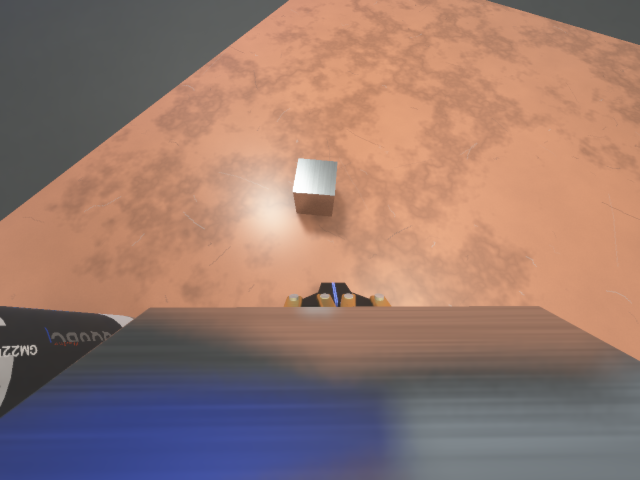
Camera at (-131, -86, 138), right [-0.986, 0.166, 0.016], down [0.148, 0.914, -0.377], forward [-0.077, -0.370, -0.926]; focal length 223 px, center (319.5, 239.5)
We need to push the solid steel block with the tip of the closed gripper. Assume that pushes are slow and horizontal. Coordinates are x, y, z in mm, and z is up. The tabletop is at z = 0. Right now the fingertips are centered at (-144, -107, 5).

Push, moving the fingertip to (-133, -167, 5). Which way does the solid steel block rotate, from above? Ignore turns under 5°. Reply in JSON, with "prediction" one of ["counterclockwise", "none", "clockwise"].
{"prediction": "clockwise"}

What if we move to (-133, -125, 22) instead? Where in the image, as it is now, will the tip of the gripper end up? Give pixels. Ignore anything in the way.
(308, 253)

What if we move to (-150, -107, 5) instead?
(342, 287)

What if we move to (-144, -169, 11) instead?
(316, 195)

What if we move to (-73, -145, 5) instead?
(212, 247)
